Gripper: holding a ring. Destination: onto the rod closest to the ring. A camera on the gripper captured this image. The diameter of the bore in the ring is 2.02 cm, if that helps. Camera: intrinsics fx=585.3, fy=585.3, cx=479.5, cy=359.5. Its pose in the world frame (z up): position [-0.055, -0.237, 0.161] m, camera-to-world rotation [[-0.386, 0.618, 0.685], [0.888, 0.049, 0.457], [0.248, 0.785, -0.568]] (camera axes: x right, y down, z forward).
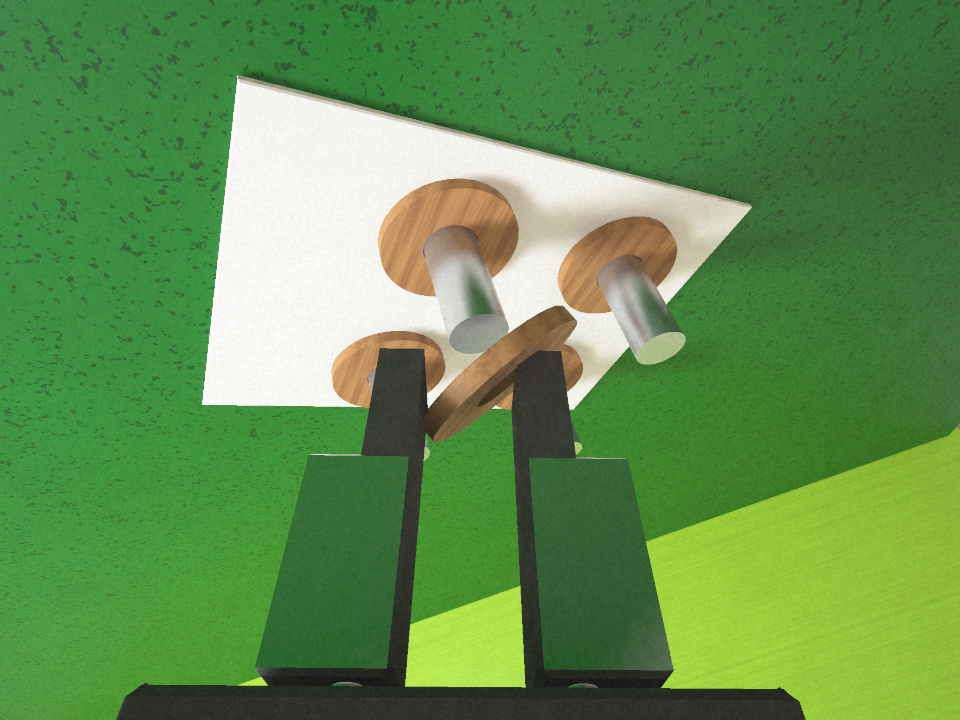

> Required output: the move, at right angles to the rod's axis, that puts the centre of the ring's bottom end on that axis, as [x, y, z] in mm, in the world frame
[12.7, 7.7, 0.0]
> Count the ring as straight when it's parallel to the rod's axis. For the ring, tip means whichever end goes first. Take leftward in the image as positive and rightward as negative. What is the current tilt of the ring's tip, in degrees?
22°
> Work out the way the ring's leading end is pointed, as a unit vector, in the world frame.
[-0.09, -0.51, -0.85]
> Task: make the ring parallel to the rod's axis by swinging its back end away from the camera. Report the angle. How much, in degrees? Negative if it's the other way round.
-23
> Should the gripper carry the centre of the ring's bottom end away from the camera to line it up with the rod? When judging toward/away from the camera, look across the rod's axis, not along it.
Yes
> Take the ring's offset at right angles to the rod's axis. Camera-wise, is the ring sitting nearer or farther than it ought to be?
nearer
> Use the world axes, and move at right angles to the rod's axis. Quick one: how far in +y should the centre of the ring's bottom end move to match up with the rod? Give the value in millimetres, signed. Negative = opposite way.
8
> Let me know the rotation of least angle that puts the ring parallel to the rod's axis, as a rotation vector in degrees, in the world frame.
[31, -5, 0]
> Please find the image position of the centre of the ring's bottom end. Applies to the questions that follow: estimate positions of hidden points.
[493, 367]
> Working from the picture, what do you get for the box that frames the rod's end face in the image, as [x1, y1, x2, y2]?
[449, 313, 508, 353]
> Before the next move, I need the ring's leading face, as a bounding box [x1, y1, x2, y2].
[420, 304, 563, 426]
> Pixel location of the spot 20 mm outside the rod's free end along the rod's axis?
[495, 385]
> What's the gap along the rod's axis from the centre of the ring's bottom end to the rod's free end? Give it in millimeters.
23 mm
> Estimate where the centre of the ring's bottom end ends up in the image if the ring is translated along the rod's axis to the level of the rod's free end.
[472, 305]
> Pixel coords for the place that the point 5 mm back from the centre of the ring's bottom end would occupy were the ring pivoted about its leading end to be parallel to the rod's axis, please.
[498, 382]
